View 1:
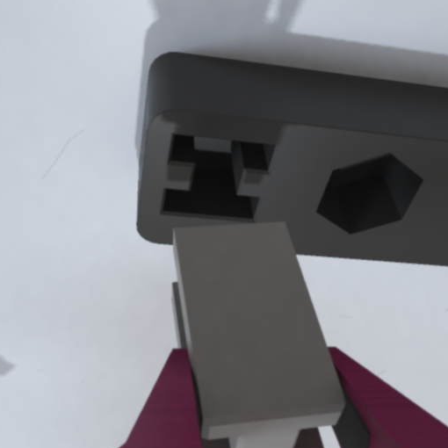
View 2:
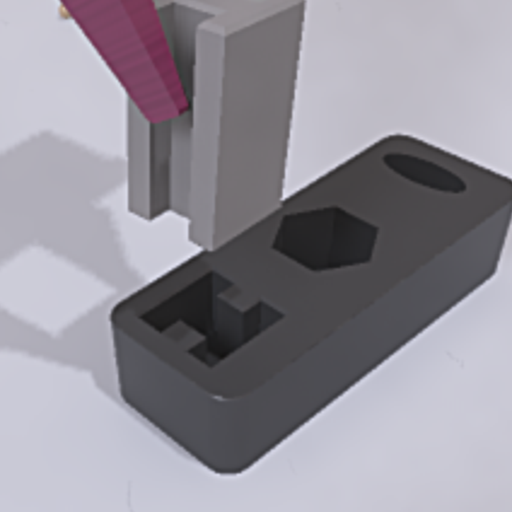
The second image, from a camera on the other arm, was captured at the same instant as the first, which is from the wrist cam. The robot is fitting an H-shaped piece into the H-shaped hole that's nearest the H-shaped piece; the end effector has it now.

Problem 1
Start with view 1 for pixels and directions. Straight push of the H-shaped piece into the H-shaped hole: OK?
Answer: Not yet. Swing the H-shaped piece's tail end 5.3° to the left, pivoting on its tip. Turn it 6.0° clockwise, as seen from its tail end. Move the H-shaped piece 1.3 mm further from the camera. Then push it straight in.
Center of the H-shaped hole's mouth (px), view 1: [217, 181]
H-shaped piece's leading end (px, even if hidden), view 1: [224, 259]
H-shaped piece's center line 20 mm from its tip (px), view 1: [241, 333]
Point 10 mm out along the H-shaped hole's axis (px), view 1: [219, 207]
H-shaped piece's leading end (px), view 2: [204, 212]
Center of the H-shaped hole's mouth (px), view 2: [211, 313]
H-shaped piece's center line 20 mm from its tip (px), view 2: [209, 124]
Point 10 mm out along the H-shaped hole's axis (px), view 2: [211, 281]
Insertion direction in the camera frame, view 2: [0.07, 0.66, 0.75]
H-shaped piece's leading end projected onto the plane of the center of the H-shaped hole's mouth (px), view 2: [206, 312]
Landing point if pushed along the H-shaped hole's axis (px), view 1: [216, 177]

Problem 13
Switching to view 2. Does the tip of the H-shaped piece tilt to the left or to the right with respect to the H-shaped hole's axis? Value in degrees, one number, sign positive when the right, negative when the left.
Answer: -3.7

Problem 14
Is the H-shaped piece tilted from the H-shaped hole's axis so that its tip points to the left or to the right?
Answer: Left
